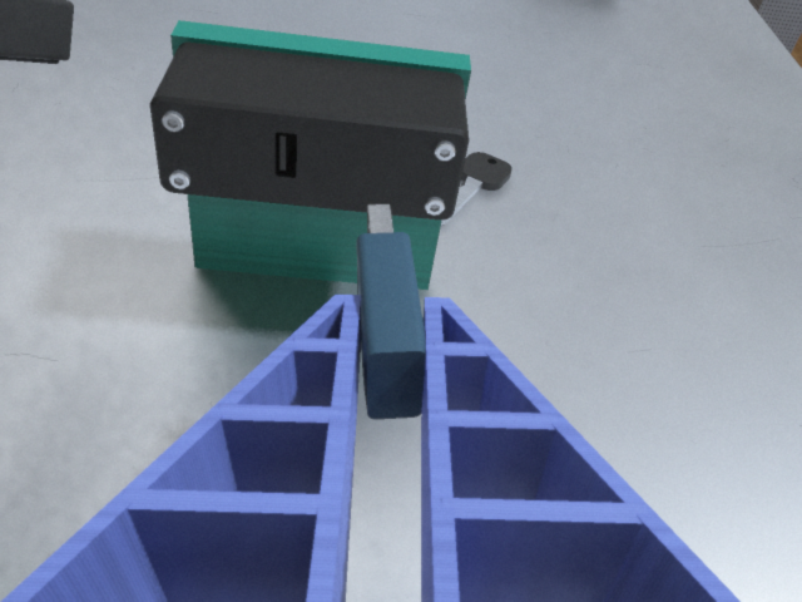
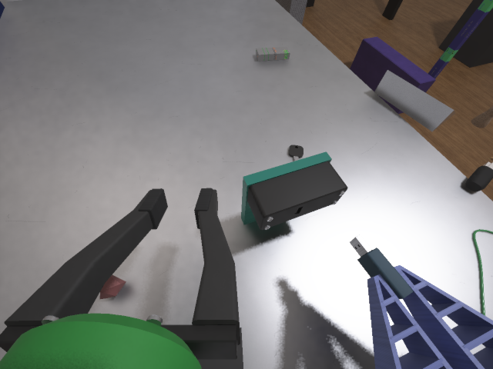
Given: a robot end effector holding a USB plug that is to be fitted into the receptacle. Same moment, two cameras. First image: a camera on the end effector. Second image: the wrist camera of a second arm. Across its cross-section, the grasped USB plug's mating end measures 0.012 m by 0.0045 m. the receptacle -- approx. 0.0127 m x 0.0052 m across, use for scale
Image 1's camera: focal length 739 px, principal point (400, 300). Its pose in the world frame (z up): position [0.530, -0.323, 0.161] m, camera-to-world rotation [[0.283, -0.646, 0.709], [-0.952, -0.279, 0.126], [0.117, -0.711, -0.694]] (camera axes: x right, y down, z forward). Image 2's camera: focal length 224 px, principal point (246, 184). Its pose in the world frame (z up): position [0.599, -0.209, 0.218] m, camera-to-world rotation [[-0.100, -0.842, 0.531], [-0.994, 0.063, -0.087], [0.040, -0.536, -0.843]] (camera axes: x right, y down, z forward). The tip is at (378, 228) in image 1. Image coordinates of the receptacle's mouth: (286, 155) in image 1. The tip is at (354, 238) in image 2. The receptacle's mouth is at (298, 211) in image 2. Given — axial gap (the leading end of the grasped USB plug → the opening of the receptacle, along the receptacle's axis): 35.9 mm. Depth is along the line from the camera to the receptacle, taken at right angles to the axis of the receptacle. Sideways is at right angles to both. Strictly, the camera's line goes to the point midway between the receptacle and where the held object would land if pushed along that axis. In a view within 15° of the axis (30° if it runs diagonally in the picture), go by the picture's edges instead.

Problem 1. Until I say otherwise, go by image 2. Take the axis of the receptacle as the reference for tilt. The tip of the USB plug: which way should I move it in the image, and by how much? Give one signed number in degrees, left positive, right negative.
-6°
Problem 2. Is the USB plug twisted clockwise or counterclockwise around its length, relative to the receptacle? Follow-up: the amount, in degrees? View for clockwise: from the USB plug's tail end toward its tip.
5° counterclockwise
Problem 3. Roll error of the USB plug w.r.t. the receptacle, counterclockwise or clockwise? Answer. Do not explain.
Counterclockwise
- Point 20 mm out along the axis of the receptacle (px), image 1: (274, 205)
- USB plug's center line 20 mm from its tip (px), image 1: (385, 296)
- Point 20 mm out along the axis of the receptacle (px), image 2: (311, 233)
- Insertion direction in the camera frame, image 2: [-0.37, -0.79, 0.49]
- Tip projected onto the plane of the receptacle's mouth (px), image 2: (326, 196)
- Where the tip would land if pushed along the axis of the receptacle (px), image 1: (383, 132)
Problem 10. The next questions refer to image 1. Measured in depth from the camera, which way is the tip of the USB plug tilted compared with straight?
Away from the camera
